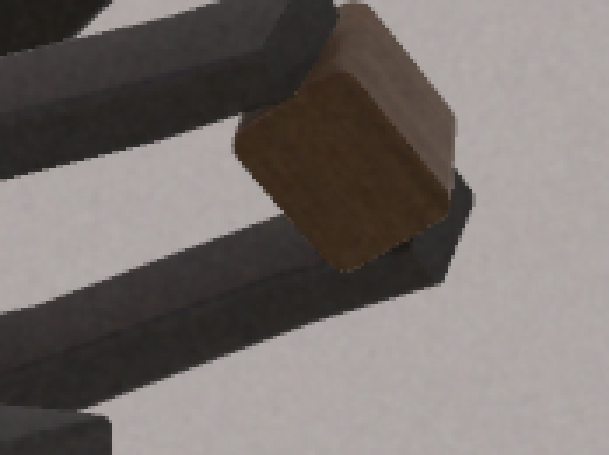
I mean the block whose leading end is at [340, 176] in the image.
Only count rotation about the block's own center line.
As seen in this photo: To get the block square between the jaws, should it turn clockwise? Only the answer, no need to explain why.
yes
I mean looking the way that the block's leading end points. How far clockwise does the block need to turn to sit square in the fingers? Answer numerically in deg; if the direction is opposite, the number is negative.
-4
